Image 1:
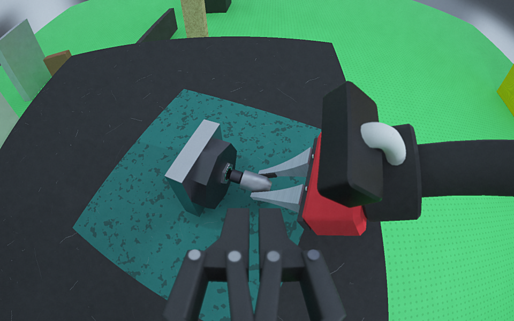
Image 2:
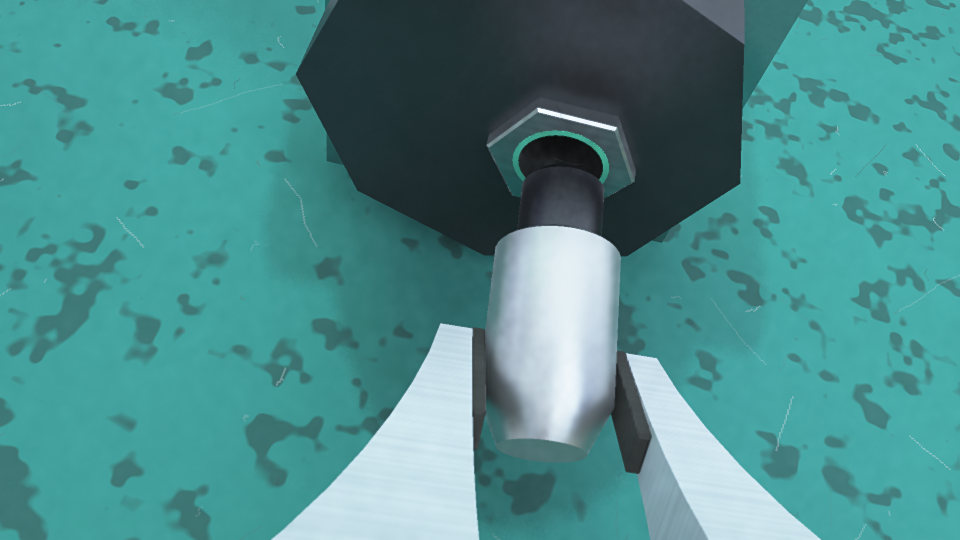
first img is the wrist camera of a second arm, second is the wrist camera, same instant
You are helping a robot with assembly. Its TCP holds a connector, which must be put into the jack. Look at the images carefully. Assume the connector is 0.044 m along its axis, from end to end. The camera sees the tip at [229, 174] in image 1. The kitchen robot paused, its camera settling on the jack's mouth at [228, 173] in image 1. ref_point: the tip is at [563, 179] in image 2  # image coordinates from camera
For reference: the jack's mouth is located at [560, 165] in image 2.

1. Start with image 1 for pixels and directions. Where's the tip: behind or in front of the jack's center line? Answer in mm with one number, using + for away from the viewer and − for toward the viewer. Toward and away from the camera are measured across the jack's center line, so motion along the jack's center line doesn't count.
+2.4
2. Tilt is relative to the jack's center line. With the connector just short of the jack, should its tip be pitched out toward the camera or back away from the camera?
Back away from the camera
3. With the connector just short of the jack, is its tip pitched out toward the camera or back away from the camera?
Out toward the camera
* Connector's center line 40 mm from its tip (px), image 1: [266, 186]
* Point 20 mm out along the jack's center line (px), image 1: [246, 180]
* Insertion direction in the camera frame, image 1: [-0.93, -0.31, 0.22]
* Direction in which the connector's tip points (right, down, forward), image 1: [-0.95, -0.31, 0.06]
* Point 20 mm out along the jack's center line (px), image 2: [542, 268]
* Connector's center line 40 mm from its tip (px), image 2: [543, 424]
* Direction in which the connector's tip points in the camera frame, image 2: [0.12, -0.89, 0.44]
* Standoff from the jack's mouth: 0.8 mm
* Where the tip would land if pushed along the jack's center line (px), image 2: [564, 175]
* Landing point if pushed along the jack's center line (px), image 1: [228, 174]
